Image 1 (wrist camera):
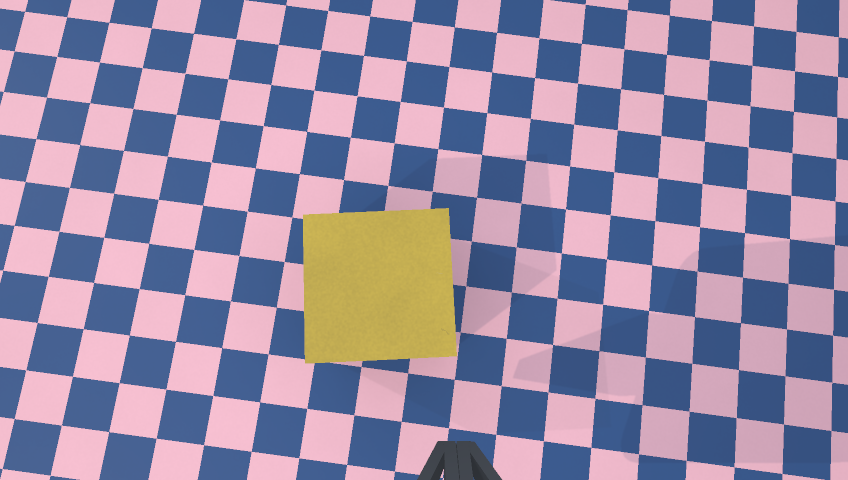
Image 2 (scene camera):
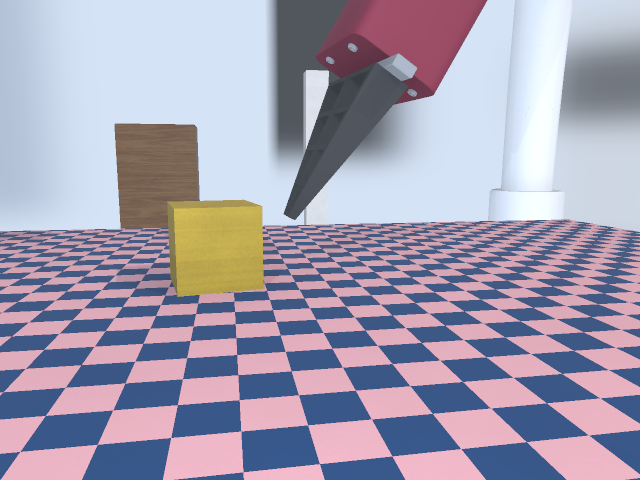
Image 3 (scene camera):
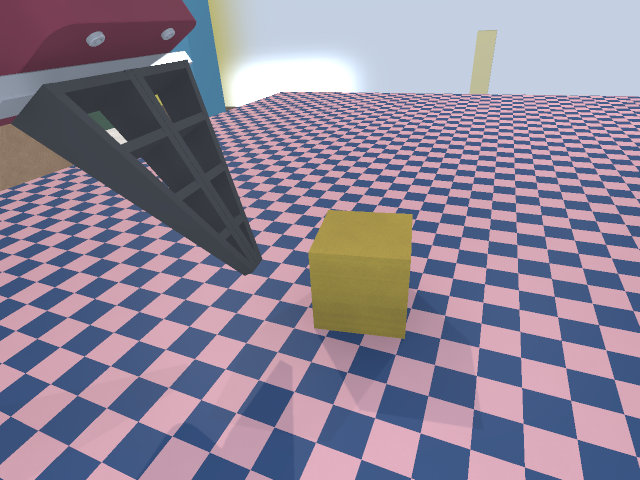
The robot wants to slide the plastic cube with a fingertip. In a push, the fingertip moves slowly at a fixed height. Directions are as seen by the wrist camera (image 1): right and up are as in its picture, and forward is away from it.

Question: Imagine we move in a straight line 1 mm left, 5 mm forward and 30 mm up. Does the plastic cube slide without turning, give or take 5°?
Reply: No

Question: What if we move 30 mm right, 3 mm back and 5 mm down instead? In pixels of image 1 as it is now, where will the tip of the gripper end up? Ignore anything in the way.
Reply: (573, 470)
